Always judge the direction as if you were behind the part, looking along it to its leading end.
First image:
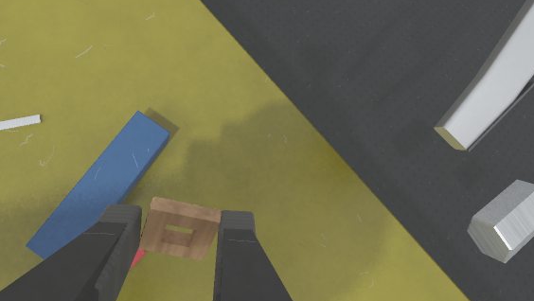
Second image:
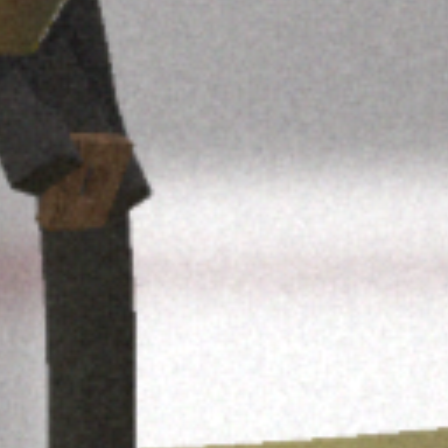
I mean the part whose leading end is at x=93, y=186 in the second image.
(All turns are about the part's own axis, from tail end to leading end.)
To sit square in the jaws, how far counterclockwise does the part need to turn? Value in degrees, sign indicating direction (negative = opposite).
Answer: 13
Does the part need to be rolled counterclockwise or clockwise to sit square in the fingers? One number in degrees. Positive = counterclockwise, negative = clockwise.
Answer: 13
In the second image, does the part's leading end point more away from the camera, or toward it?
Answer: toward
